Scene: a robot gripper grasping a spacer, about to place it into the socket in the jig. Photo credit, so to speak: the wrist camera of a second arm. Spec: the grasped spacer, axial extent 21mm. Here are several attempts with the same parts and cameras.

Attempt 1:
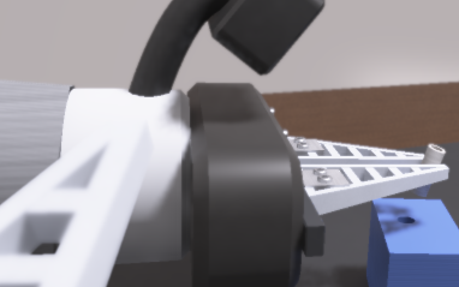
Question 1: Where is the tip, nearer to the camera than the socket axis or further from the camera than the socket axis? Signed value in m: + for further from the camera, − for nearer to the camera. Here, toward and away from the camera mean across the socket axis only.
0.001

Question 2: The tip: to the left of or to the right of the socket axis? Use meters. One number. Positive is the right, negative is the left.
0.004
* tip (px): (418, 192)
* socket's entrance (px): (406, 220)
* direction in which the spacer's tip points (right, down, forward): [-0.36, 0.90, 0.24]

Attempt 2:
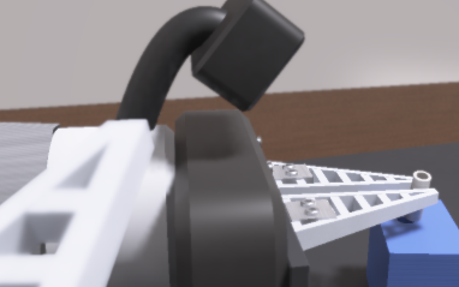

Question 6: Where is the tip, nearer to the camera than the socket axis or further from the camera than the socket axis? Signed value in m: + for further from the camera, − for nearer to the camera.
0.001

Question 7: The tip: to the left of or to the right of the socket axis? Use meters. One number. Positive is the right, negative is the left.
0.003

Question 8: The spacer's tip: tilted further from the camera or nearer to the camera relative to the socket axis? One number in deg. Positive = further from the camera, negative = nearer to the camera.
15
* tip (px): (413, 216)
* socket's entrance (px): (406, 220)
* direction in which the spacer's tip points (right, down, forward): [-0.15, 0.87, 0.48]

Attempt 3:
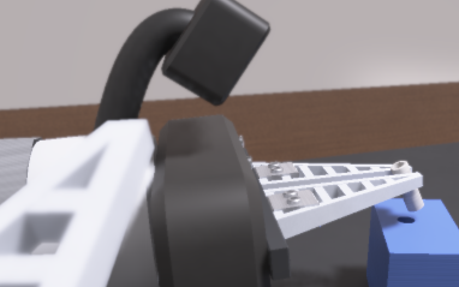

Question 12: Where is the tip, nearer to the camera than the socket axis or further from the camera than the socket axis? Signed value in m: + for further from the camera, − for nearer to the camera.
0.002

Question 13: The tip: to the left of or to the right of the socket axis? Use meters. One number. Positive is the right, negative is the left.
0.004

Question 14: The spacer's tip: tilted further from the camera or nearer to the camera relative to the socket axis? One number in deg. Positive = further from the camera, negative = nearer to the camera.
9
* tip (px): (415, 207)
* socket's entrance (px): (406, 220)
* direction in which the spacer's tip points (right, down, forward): [0.36, 0.88, 0.31]

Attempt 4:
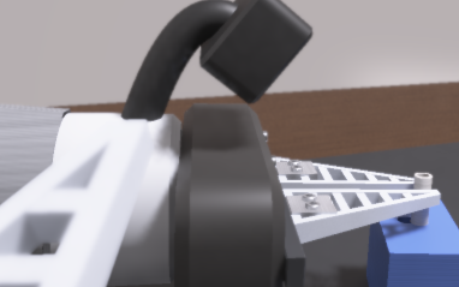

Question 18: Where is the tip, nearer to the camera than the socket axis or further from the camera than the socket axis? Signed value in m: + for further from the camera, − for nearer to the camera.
-0.002

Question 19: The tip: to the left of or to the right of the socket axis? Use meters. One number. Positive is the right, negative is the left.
0.006

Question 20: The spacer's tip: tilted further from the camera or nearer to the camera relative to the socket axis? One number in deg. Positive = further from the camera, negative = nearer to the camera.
-1
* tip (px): (419, 222)
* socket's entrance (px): (406, 220)
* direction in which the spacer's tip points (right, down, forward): [-0.06, 0.97, 0.21]

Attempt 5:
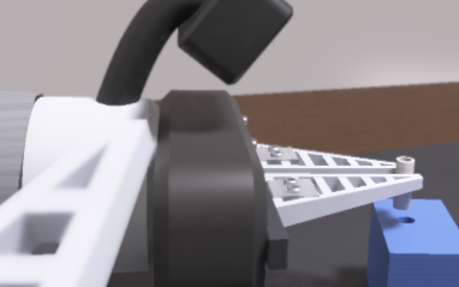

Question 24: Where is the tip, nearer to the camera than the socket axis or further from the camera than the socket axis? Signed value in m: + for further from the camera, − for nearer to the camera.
-0.003

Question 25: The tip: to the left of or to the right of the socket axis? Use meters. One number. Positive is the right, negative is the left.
-0.002

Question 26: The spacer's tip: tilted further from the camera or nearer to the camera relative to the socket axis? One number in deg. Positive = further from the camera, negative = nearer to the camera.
0
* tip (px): (401, 206)
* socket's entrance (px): (406, 220)
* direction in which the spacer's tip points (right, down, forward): [-0.07, 0.97, 0.23]

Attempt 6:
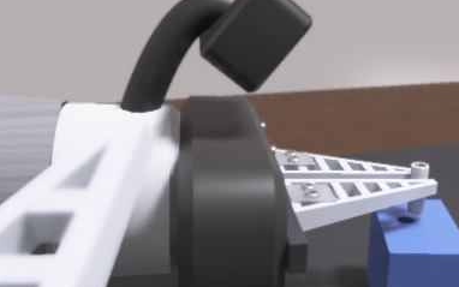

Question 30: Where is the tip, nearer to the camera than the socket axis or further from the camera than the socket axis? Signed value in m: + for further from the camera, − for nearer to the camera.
0.002

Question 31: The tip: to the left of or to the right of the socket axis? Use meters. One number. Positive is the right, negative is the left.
0.004

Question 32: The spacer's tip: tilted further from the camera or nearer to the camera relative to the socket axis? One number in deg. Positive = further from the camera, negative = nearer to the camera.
1
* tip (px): (415, 211)
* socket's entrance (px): (406, 220)
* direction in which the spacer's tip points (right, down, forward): [-0.07, 0.97, 0.25]

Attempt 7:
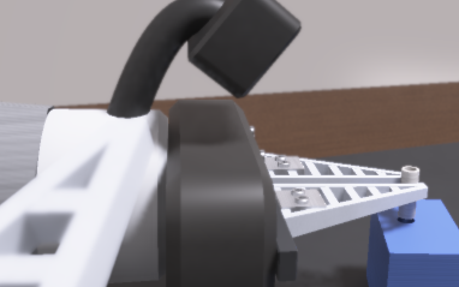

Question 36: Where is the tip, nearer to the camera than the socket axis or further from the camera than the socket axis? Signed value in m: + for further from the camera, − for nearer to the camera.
0.000

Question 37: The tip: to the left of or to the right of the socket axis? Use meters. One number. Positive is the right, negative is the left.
0.000

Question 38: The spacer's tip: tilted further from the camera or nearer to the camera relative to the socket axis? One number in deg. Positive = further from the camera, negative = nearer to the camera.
0
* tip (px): (406, 215)
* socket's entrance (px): (406, 220)
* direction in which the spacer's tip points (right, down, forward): [-0.07, 0.97, 0.23]

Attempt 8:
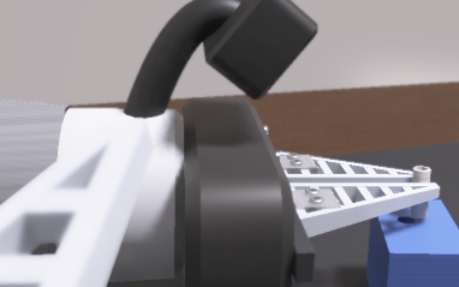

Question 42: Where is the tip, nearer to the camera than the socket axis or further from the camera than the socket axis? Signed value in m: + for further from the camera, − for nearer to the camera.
0.002

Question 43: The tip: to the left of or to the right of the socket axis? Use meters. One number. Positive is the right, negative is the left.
0.005

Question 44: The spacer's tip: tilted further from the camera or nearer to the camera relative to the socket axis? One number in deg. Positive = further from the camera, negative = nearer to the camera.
-2
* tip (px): (418, 215)
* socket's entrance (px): (406, 220)
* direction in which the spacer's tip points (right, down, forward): [-0.05, 0.98, 0.19]
